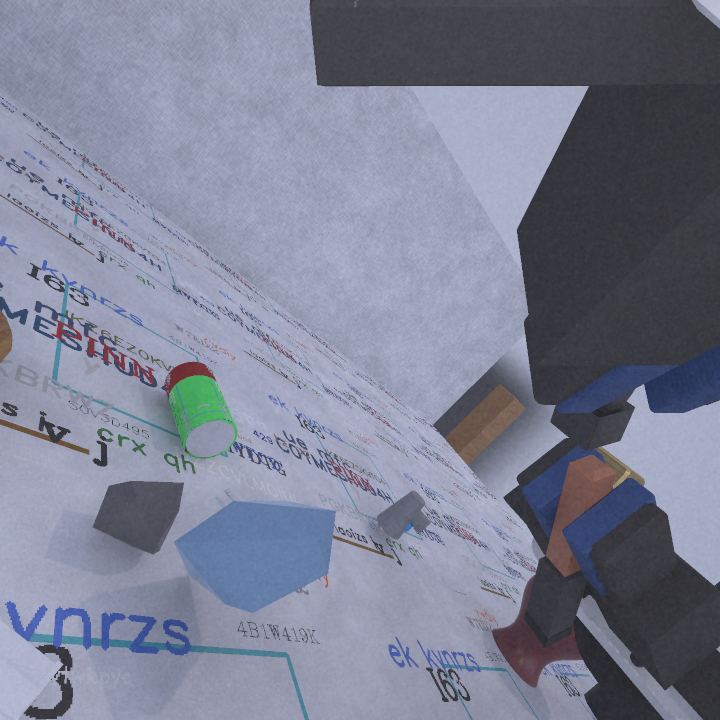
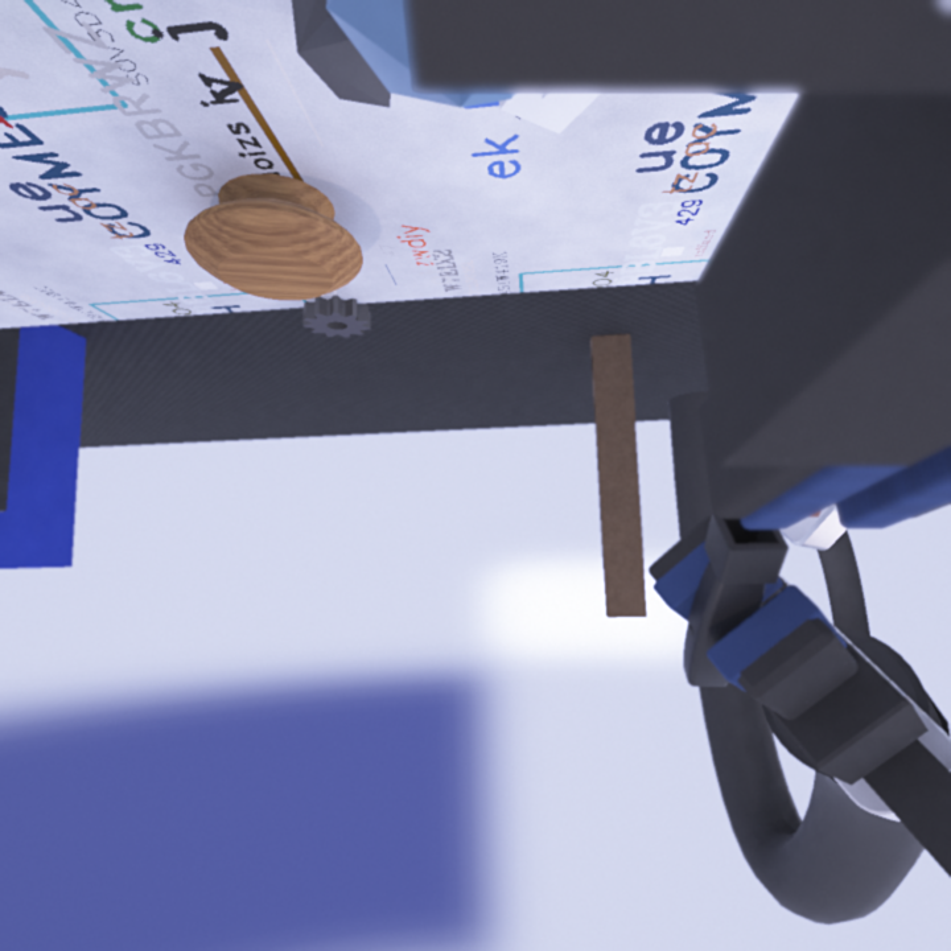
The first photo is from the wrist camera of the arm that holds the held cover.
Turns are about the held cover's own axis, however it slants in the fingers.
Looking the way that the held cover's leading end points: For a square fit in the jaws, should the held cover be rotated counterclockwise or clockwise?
clockwise

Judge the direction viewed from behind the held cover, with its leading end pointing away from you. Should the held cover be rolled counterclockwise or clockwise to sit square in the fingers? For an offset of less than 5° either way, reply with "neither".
clockwise

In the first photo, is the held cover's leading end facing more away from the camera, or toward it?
away
